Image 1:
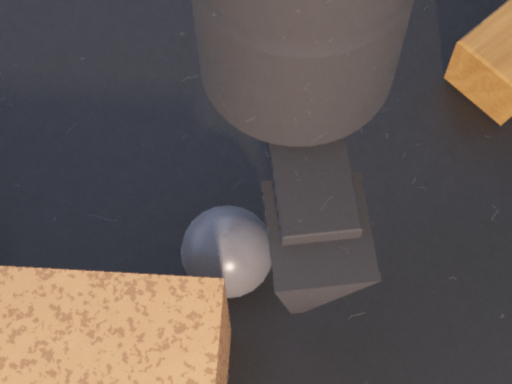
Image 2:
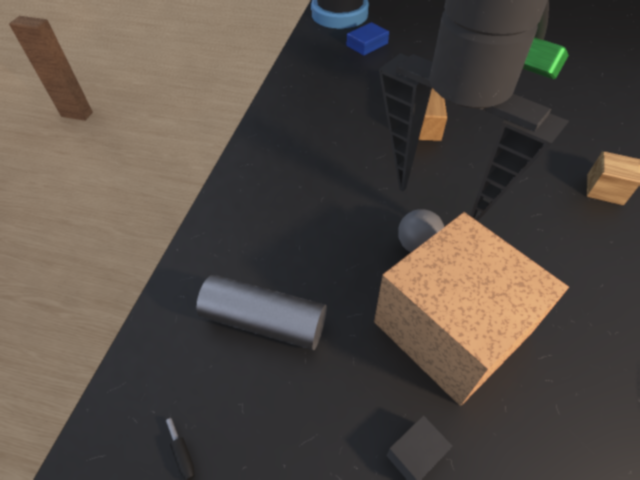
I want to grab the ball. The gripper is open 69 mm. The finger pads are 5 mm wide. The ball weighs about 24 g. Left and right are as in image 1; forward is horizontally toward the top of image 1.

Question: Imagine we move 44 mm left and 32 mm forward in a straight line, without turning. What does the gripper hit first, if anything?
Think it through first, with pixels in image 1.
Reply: Path of the gripper's tip: (286, 230) to (191, 168)
Height above the table: 30 mm to 30 mm
After 22 mm, a finger hits the ball at (249, 276).
Answer: The ball
